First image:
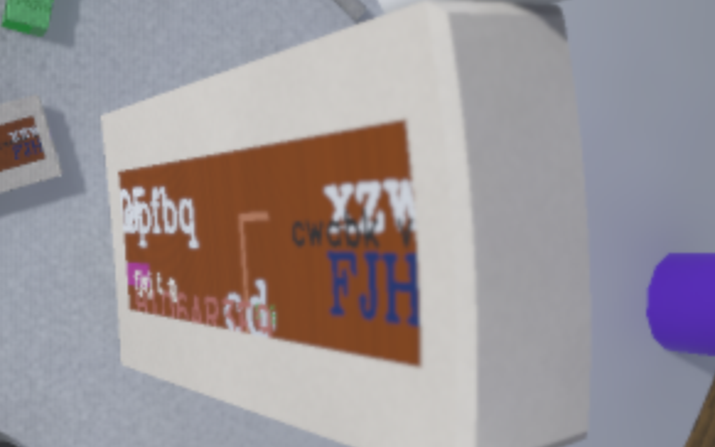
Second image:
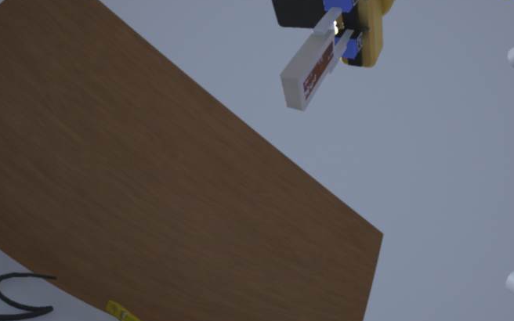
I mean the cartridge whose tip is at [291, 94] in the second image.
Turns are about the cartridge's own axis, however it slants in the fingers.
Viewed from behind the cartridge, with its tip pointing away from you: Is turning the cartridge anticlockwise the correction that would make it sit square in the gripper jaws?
No
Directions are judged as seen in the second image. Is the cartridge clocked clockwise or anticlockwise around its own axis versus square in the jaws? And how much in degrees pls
6° clockwise
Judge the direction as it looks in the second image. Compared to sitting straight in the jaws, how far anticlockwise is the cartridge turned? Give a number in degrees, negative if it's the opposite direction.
-6
